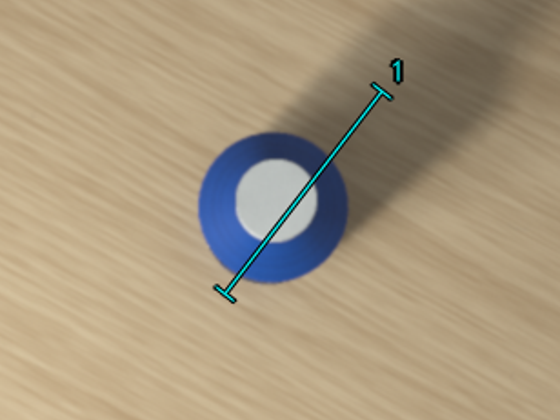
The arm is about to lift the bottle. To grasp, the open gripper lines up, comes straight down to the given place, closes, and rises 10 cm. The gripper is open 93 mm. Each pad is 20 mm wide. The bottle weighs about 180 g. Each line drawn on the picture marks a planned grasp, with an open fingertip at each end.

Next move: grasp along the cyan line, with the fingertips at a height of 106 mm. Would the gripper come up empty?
No.
